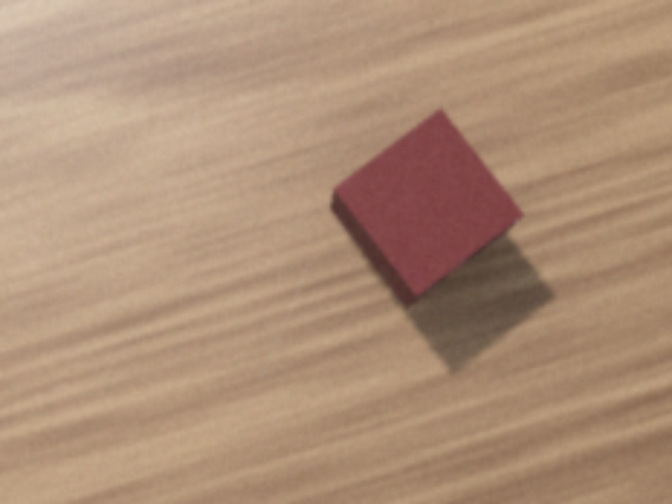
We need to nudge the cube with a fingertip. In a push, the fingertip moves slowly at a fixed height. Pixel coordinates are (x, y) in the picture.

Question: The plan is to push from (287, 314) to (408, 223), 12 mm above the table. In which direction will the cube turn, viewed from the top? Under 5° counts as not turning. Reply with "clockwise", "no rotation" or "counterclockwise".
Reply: no rotation

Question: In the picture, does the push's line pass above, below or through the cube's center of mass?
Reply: Through it

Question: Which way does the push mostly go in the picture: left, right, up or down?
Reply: right
